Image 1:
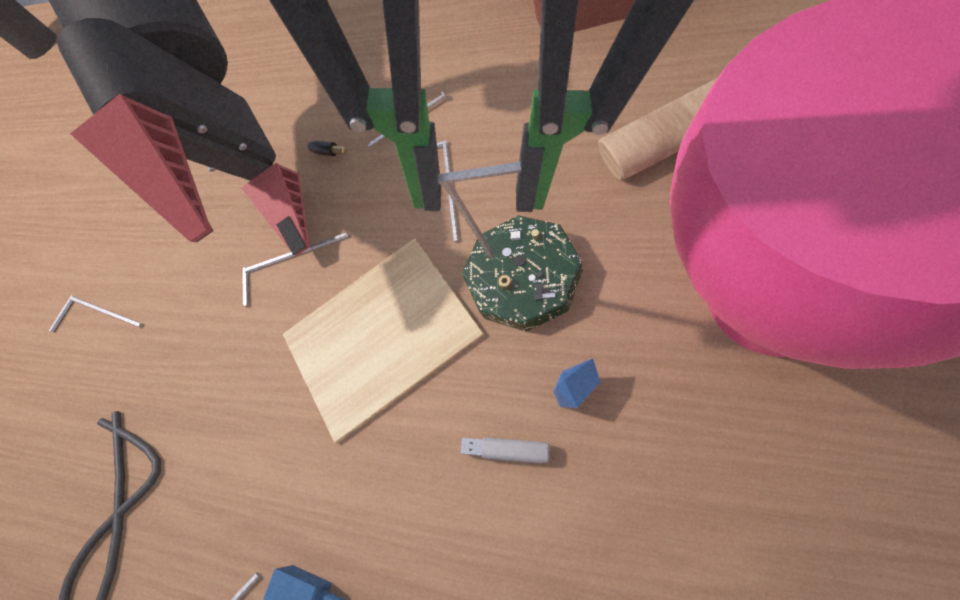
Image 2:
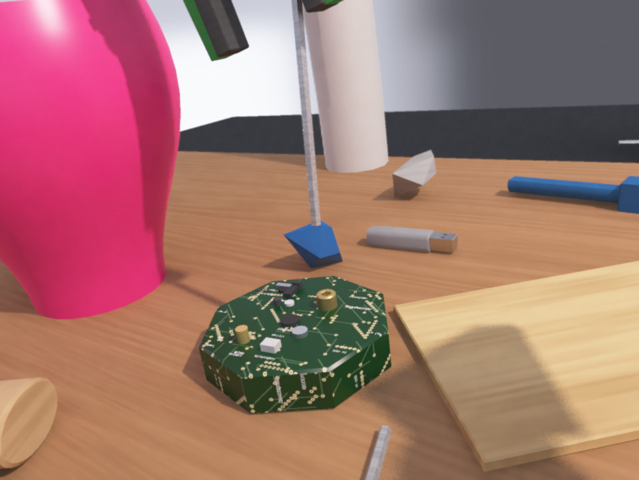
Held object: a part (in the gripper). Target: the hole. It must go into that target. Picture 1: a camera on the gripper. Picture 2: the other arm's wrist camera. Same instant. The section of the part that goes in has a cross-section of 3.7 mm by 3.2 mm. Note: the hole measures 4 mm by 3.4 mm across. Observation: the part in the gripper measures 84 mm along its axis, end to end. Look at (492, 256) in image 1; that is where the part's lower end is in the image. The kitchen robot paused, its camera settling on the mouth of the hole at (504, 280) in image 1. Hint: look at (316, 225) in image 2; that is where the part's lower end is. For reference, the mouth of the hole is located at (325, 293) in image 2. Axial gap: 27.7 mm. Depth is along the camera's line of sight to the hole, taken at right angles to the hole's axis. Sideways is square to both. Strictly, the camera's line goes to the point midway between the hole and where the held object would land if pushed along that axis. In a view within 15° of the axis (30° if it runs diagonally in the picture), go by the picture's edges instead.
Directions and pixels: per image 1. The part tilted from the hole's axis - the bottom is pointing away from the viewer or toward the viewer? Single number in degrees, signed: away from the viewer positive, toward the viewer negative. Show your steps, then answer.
If it were straight, the part would be seen about 30° from end-on
It's seen about 24° from end-on
Its tail end leans 30 - 24 = 6° toward the viewer, so its bottom points away from the viewer
=> 6
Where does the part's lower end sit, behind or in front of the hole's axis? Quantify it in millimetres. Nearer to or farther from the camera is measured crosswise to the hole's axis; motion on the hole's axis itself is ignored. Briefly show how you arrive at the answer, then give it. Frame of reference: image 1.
Image 1: bottom at (492, 256), hole at (504, 280)
Image 2: bottom at (316, 225), hole at (325, 293)
Let g be the gap along the axis, d the offset away from image 1's camera, and s the offset to the right in image 1
s ≈ 0.0 mm
In image 1 it looks 14.3 mm out along the axis: 0.45 g + 0.89 d = 14.3
In image 2 it looks 23.6 mm out along the axis: 0.89 g - 0.46 d + 0.04 s = 23.6
Solving: g = 27.6 mm, d = 2.1 mm
=> 2.1 mm behind
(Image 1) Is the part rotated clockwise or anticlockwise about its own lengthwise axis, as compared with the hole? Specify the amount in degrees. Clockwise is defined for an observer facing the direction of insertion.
Can't tell exactly from this view: somewhere between 17° clockwise and 24° anticlockwise. I'd look again from closer, or from another side.
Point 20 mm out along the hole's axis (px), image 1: (496, 265)
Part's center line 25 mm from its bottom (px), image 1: (480, 237)
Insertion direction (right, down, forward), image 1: [0.25, 0.36, 0.90]
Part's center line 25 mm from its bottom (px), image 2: (309, 152)
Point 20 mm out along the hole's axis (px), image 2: (319, 243)
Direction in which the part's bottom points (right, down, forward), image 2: [0.08, 0.96, 0.27]
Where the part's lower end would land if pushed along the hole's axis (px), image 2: (325, 296)
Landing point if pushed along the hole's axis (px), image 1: (502, 277)
